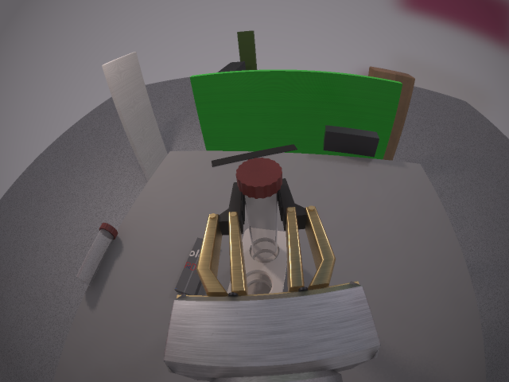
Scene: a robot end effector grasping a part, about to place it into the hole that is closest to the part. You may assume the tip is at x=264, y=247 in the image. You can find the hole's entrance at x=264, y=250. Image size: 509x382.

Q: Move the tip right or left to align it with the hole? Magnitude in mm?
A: 0 mm

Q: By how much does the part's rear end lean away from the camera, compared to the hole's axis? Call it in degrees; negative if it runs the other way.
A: 0

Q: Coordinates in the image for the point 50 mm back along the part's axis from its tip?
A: x=262, y=221

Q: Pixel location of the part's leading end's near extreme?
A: x=265, y=257

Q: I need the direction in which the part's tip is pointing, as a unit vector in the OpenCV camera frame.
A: [0.07, 0.72, 0.69]

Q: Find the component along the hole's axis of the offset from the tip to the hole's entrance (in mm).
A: 4 mm

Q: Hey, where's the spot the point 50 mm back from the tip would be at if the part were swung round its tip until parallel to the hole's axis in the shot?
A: x=262, y=221

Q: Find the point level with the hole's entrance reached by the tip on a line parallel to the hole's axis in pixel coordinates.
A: x=264, y=249
